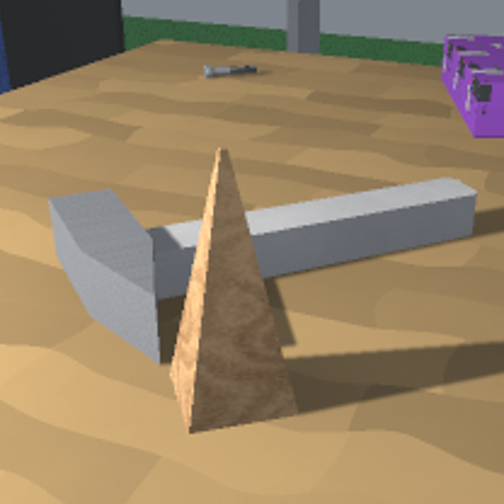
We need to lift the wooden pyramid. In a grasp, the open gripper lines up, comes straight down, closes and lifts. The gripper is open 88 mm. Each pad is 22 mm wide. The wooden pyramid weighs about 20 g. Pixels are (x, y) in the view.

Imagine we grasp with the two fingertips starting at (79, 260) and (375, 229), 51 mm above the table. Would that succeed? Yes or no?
Yes
